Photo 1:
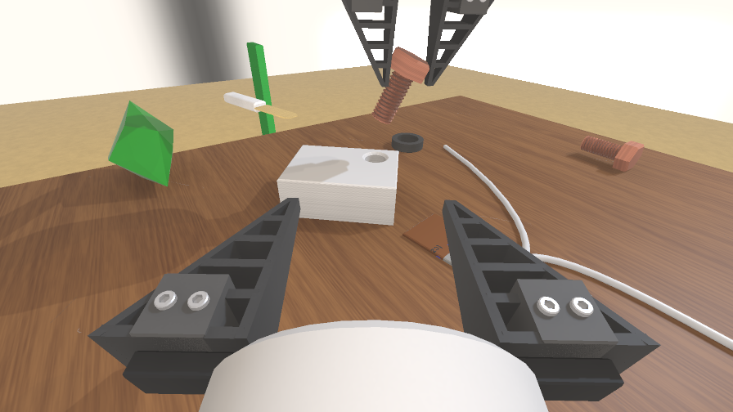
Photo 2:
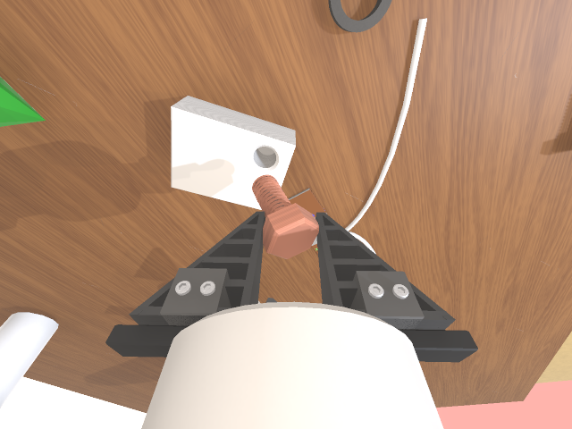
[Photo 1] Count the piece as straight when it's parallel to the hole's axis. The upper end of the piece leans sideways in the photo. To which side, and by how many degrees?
Right, 24°

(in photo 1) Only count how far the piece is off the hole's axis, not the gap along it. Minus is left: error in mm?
3.0 mm

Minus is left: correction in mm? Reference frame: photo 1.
-3.0 mm

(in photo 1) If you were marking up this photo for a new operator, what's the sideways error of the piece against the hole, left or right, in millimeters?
Right, 3.0 mm

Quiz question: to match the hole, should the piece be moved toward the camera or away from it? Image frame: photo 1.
Away from it

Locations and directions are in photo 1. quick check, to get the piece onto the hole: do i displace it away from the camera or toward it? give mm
away from the camera, 1.5 mm

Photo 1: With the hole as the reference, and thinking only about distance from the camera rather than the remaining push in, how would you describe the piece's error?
Closer to the camera than the target
